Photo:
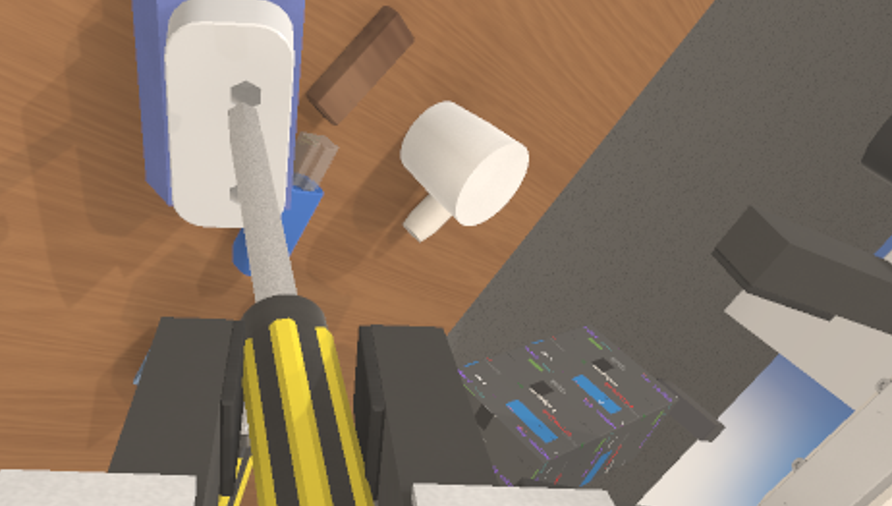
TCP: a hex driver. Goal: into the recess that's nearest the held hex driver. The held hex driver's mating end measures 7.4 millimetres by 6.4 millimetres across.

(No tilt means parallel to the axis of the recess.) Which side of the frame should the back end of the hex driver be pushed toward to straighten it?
Left
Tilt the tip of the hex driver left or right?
Right
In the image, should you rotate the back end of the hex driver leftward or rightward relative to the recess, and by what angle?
Leftward, 6°
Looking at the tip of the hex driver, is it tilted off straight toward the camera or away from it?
Away
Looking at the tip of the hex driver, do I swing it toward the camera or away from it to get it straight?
Toward
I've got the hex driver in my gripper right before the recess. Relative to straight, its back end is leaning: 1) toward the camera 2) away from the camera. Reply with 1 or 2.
1
